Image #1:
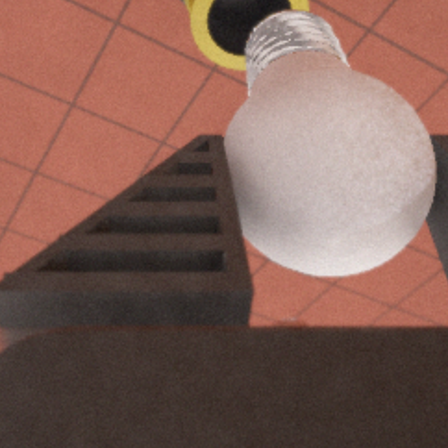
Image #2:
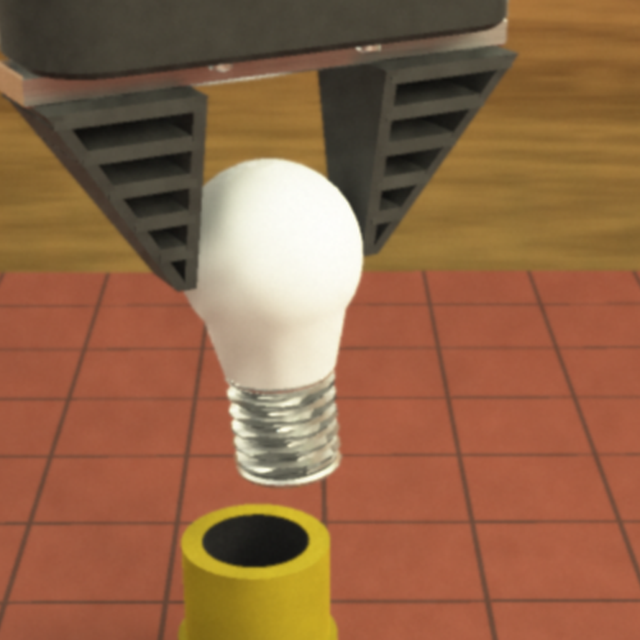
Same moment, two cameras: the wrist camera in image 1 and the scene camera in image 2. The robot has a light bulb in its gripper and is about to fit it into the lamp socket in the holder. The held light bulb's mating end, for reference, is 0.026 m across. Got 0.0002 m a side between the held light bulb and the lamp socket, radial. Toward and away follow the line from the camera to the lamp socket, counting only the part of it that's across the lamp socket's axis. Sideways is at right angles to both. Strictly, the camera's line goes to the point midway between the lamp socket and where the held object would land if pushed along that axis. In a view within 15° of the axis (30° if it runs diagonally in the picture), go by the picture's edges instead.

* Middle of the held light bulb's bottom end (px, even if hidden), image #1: (289, 50)
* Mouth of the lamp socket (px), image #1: (249, 19)
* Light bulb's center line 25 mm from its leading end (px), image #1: (302, 96)
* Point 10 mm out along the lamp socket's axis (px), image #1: (253, 35)
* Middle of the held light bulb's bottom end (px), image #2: (288, 465)
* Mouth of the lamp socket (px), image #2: (255, 540)
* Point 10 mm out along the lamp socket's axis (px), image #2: (254, 504)
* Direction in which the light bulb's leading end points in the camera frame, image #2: [0.08, 0.87, 0.49]
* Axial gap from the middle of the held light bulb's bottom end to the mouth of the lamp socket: 18.4 mm
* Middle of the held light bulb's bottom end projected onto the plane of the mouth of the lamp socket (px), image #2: (289, 531)
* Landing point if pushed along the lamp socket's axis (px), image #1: (278, 20)
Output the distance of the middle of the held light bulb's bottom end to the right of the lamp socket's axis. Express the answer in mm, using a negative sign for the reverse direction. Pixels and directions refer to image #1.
8.4
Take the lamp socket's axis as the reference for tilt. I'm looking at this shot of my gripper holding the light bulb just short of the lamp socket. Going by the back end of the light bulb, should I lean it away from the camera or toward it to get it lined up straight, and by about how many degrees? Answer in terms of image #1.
Away from the camera, 3°
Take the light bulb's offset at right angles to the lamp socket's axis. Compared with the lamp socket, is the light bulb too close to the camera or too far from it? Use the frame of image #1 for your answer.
Too far
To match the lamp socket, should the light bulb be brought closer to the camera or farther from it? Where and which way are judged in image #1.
Closer
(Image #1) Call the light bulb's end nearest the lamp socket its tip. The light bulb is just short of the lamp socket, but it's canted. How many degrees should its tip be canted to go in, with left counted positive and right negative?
+2°
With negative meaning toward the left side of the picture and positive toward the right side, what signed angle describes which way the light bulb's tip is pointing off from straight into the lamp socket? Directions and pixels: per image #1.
+2°
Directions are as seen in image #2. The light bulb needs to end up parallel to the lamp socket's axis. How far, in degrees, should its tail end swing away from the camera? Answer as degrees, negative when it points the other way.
0
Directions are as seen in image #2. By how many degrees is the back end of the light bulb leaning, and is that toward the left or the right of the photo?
4°, toward the left.
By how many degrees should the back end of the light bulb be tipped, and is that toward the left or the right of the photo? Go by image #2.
4°, toward the right.
